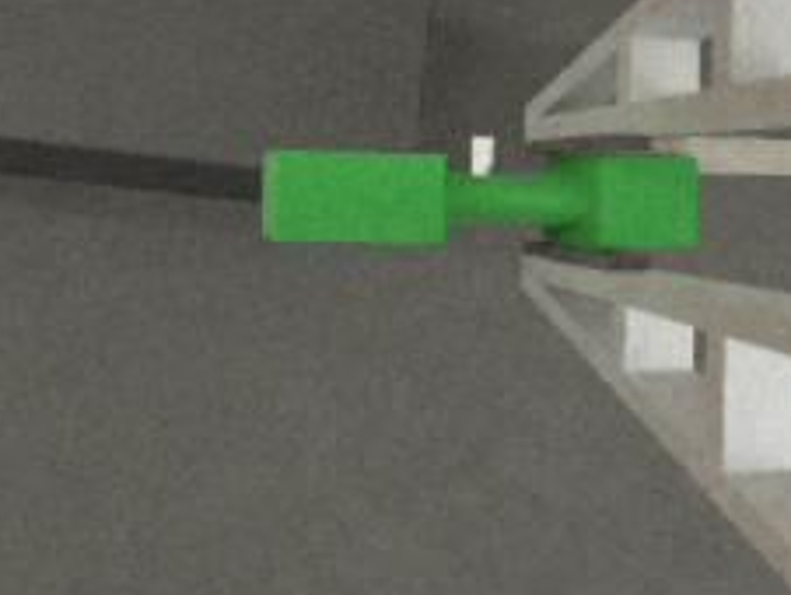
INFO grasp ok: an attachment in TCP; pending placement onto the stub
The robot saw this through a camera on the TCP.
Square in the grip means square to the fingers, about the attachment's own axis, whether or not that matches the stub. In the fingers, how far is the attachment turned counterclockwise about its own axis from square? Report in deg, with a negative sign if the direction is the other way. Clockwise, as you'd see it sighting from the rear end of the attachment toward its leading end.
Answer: 0
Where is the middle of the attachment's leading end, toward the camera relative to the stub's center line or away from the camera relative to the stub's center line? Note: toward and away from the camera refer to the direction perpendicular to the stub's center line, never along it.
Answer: Toward
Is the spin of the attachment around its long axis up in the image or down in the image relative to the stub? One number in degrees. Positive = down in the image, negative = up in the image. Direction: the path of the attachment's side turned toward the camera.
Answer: 0
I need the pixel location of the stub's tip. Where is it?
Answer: (658, 155)
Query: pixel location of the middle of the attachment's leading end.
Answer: (662, 200)
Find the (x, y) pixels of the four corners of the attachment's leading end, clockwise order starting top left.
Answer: (631, 157), (699, 155), (697, 249), (629, 240)
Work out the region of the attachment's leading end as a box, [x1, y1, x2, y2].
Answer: [629, 155, 699, 249]
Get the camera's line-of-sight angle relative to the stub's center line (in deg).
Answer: 61°
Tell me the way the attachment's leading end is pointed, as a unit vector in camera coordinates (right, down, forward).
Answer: [0.97, 0.02, 0.23]
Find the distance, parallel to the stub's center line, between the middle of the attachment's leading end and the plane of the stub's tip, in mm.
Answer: 1.7 mm
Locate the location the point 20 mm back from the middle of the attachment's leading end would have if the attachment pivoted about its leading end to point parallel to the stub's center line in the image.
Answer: (498, 198)
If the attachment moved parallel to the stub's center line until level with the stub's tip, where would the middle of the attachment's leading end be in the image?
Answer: (675, 200)
